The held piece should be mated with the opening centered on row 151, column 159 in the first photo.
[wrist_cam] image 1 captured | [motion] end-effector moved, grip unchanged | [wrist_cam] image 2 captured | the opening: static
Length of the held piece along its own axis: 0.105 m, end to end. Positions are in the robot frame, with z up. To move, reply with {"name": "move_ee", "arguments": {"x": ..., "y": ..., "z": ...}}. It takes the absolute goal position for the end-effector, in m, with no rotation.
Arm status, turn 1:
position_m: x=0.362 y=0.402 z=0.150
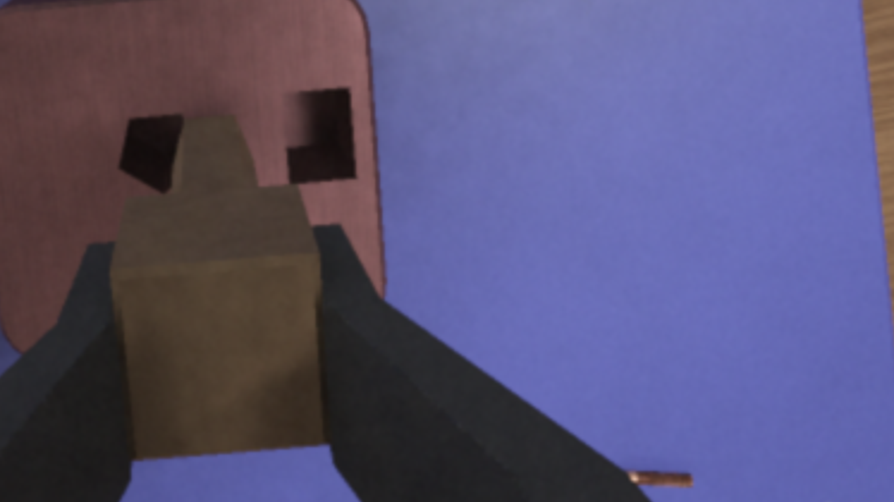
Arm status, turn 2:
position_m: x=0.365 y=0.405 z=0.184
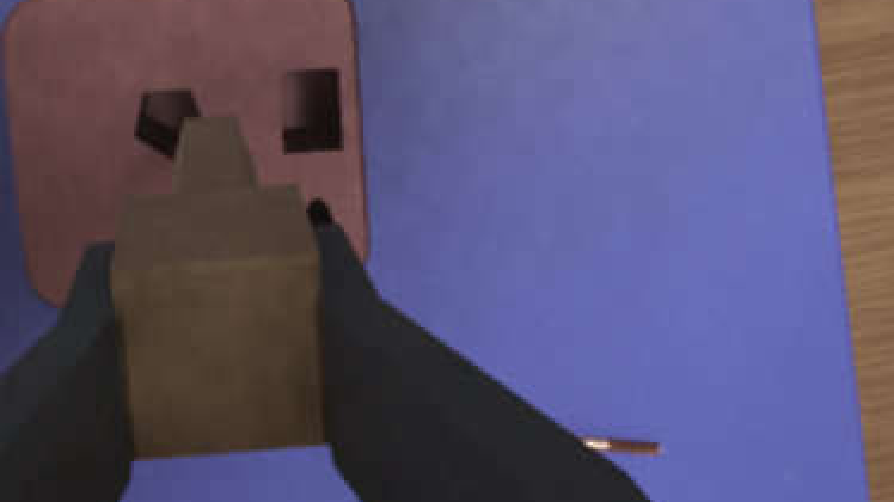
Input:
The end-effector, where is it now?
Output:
x=0.365 y=0.405 z=0.184
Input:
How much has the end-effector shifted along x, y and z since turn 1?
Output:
x=0.003 y=0.003 z=0.034
